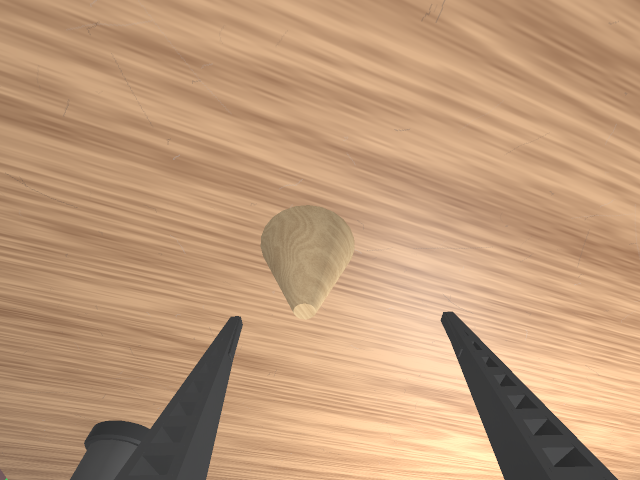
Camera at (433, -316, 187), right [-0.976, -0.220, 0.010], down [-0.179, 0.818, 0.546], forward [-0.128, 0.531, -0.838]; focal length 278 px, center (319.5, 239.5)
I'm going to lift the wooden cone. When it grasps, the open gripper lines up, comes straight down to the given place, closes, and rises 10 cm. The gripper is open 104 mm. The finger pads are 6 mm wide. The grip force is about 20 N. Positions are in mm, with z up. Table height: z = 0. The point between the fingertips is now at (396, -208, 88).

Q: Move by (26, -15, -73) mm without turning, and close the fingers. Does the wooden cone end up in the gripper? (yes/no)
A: no
